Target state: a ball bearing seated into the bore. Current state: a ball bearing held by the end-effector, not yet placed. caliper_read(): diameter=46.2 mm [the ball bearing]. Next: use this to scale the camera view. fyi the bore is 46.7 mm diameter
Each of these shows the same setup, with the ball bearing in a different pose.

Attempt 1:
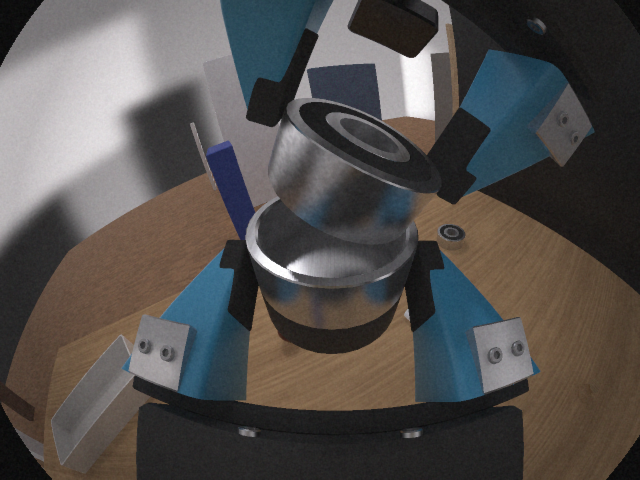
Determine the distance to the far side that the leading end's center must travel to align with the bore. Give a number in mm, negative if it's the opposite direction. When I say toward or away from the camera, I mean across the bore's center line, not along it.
-4.3
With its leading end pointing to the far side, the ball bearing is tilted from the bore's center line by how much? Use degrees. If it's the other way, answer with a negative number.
+10
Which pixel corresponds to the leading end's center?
(343, 183)
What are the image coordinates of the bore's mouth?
(332, 220)
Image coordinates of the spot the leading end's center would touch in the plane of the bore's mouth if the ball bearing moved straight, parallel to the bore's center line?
(342, 213)

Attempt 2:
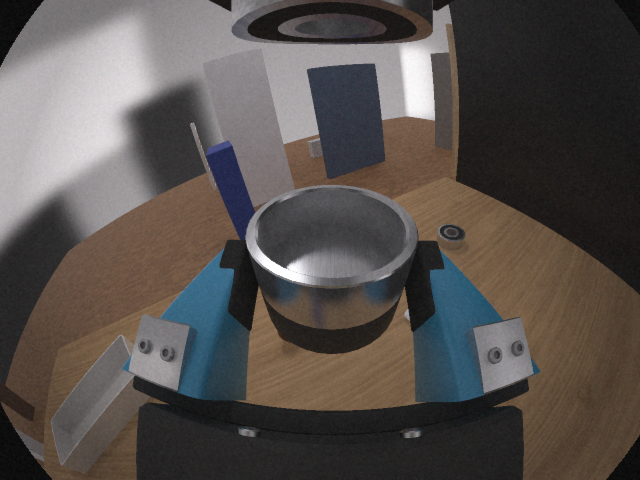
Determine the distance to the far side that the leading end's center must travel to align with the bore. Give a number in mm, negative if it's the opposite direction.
0.0
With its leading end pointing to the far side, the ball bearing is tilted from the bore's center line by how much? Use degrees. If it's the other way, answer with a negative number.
0
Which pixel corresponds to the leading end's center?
(332, 28)
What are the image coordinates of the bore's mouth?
(332, 220)
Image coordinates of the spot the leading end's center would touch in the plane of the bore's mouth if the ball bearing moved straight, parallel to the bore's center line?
(332, 220)

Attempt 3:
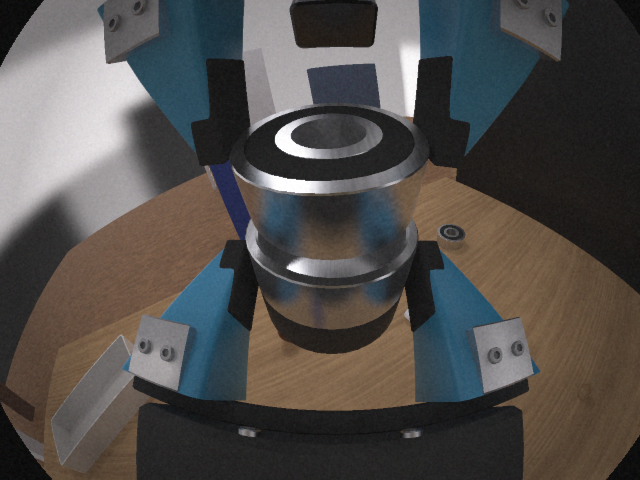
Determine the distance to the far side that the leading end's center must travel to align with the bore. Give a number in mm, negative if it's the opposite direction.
+2.3
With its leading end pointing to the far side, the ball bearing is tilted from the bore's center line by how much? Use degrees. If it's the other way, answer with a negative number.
+13
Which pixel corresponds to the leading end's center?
(331, 190)
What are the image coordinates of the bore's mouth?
(332, 220)
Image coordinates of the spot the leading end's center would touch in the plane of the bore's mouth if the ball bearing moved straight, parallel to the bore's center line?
(331, 224)

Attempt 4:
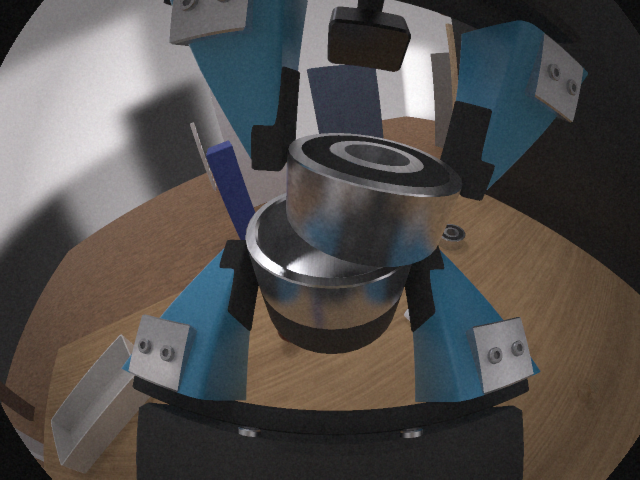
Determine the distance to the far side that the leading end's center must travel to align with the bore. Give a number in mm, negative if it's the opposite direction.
+1.2
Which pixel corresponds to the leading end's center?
(365, 211)
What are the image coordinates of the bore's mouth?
(332, 220)
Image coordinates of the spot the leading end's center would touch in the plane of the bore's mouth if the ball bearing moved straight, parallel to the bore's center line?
(364, 224)

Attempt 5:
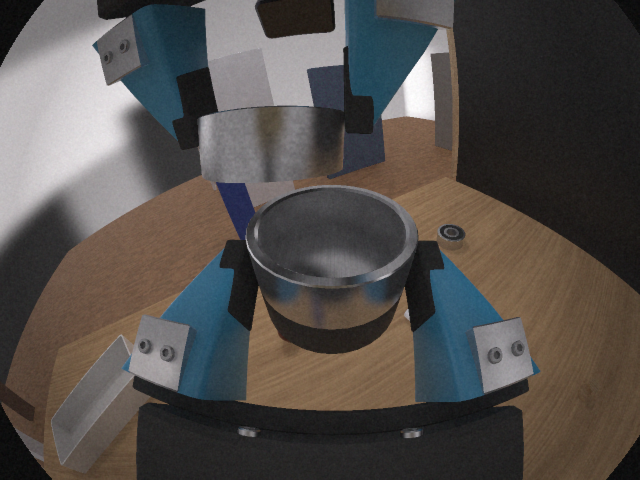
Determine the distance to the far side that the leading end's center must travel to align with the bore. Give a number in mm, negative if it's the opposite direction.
-13.4
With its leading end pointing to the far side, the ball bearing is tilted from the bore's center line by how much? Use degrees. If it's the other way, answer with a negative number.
-10
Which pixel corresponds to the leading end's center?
(272, 166)
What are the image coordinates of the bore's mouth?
(332, 220)
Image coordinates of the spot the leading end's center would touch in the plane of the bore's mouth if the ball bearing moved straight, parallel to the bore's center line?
(277, 204)

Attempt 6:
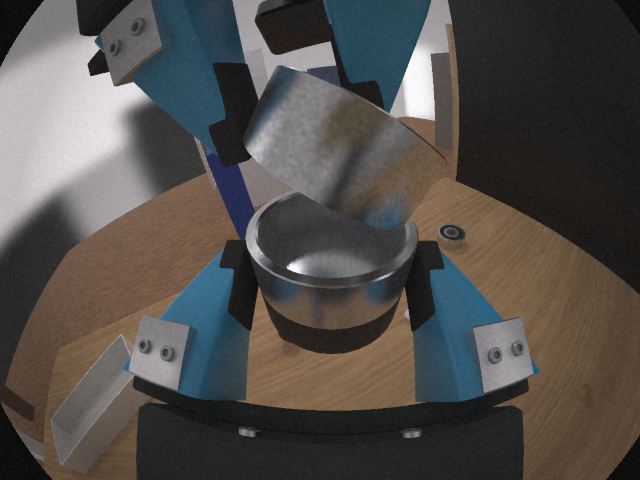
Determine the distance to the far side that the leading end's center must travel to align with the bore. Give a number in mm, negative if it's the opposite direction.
+4.6
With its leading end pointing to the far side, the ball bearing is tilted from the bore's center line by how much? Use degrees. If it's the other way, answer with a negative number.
-5
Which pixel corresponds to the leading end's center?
(329, 170)
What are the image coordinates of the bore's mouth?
(332, 220)
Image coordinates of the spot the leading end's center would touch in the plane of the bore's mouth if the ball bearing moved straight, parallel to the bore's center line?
(329, 228)

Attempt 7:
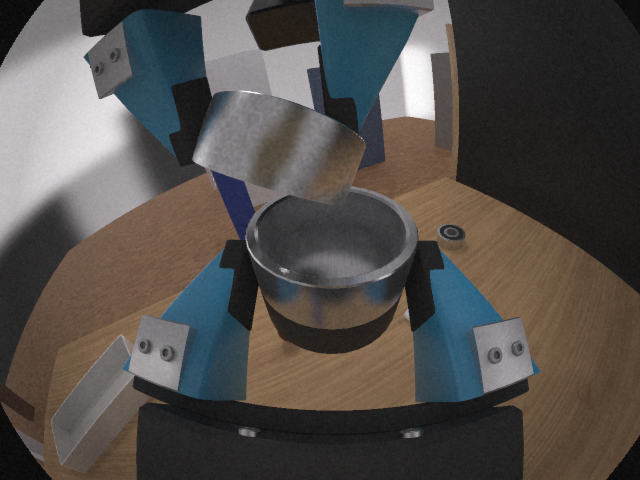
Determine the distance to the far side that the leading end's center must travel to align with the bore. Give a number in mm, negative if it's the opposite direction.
-3.6
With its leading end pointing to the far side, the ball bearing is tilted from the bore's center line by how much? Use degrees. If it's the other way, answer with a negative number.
-19
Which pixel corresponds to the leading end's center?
(269, 178)
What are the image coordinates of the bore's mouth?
(332, 220)
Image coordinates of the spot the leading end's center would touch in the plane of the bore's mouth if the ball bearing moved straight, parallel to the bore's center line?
(275, 218)
